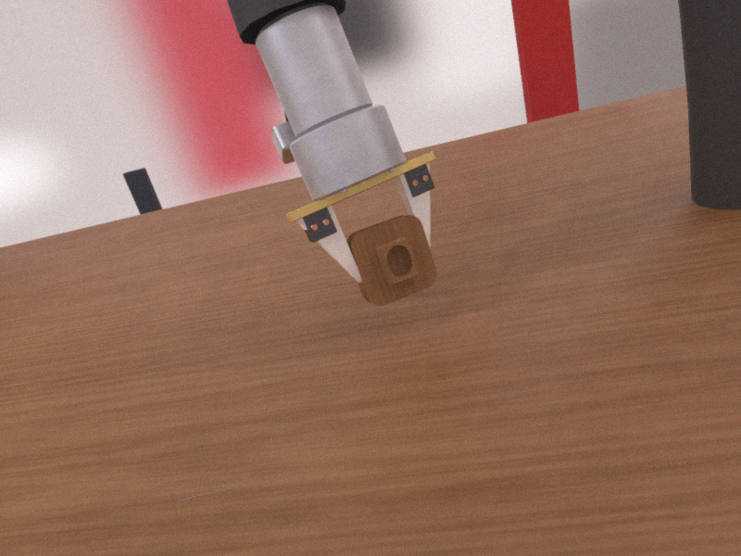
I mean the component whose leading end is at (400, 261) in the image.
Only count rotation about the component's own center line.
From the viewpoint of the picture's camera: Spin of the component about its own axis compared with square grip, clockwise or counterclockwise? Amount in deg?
5 degrees clockwise

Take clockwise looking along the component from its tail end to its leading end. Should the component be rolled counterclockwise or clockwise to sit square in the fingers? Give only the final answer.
Clockwise
